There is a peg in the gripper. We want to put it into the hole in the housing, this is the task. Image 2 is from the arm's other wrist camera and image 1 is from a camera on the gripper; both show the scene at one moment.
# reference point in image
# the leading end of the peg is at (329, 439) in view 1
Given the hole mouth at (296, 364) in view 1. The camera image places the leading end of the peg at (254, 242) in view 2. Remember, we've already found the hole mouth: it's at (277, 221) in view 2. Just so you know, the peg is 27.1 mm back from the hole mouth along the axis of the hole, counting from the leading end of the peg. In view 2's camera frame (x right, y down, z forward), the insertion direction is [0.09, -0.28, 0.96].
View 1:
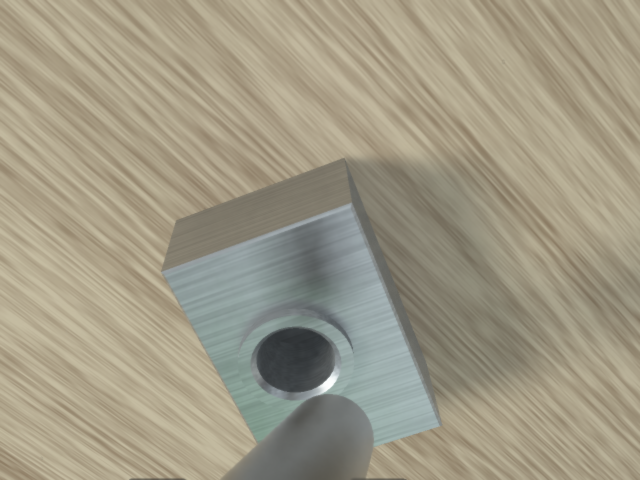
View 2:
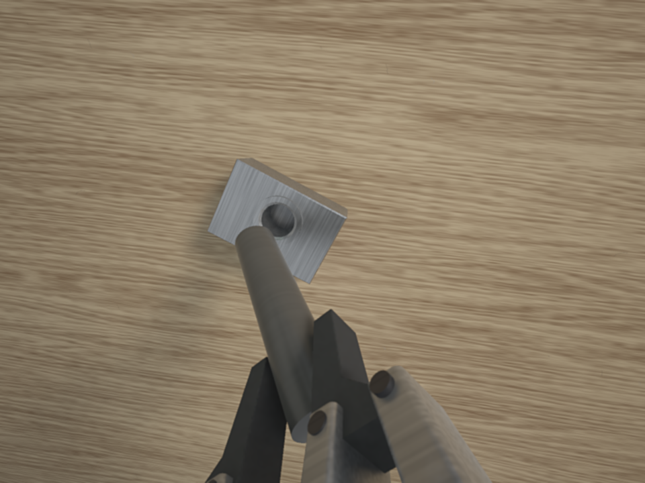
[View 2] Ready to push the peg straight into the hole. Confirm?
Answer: No. Tilt the peg's tail end 27° left and 18° up in the image, pivoting on its leading end. Move the peg 5 mm right and 5 mm up in the image. Then push it straight in.
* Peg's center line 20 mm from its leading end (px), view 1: (318, 457)
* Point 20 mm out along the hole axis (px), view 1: (296, 418)
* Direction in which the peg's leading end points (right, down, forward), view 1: [0.11, 0.08, 0.99]
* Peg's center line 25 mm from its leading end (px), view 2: (267, 273)
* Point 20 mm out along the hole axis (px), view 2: (268, 230)
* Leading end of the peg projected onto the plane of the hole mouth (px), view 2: (268, 229)
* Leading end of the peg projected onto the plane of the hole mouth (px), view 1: (324, 363)
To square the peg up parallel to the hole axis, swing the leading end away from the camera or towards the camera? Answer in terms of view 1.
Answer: Towards
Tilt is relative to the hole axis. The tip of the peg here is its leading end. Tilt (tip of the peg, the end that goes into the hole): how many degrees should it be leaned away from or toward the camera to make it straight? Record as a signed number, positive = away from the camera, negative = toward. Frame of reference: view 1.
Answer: -32°
